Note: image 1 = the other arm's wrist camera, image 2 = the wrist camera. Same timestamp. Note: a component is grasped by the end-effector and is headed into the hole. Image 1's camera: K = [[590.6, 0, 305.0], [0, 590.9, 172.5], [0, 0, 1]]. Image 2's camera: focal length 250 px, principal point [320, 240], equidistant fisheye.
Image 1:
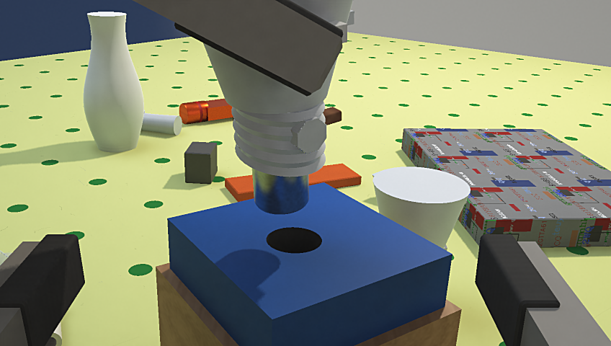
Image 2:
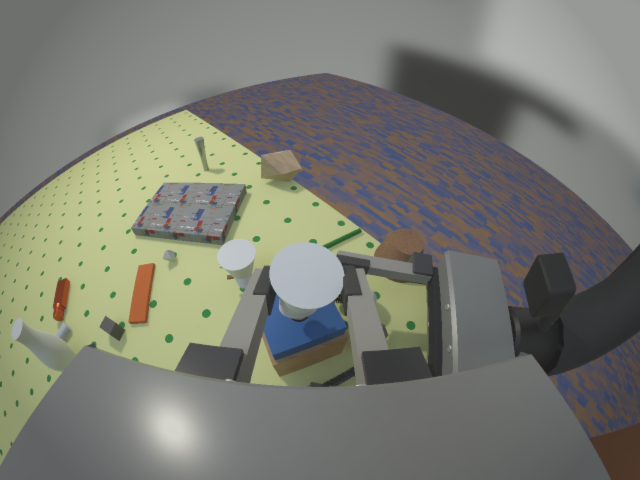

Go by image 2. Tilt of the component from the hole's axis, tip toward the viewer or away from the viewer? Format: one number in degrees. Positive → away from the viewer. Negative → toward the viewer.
6

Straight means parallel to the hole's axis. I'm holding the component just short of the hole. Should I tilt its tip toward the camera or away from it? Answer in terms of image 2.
Toward the camera.

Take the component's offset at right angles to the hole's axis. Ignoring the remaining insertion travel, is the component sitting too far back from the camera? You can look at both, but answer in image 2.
No.

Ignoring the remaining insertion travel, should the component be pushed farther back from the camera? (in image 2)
Yes.

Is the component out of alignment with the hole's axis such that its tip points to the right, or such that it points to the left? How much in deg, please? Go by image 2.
left, 6°

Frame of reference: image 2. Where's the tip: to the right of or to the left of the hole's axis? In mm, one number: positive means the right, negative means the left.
-0.5
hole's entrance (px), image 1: [294, 239]
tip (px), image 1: [281, 200]
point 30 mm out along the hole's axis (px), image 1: [297, 141]
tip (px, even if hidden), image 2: [298, 310]
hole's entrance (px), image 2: [299, 312]
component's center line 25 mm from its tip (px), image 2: [301, 297]
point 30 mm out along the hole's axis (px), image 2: [297, 294]
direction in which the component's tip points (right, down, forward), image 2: [-0.16, 0.58, 0.80]
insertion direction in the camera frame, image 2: [-0.04, 0.66, 0.75]
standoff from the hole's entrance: 12.5 mm
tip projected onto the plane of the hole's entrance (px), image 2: [298, 317]
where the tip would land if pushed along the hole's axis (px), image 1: [280, 240]
